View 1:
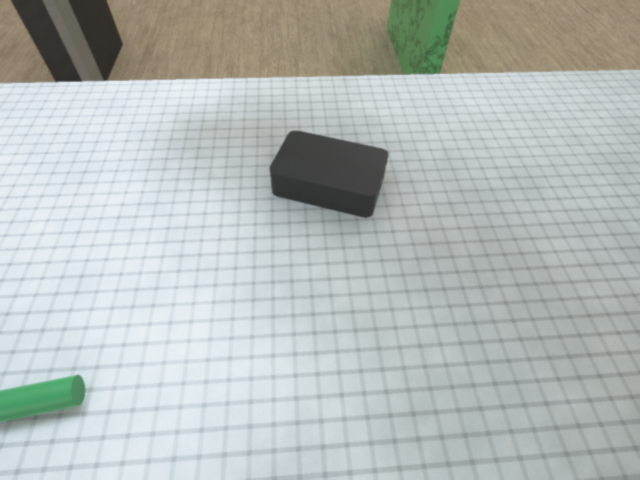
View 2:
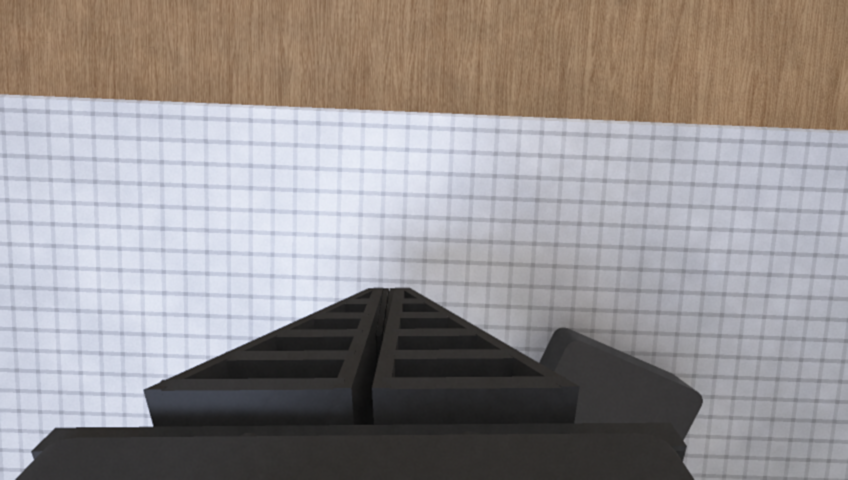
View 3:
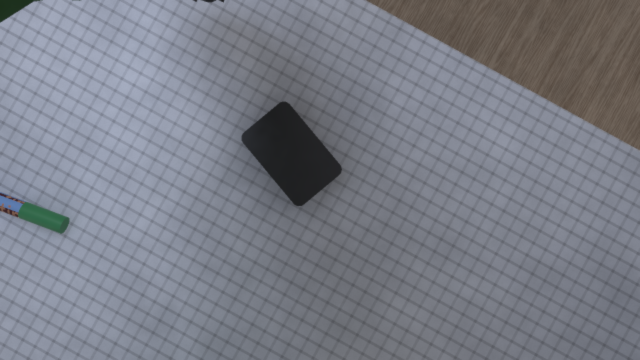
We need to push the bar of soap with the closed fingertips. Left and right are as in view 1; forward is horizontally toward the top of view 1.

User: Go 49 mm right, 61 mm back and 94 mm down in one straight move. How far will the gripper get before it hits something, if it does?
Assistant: All the way
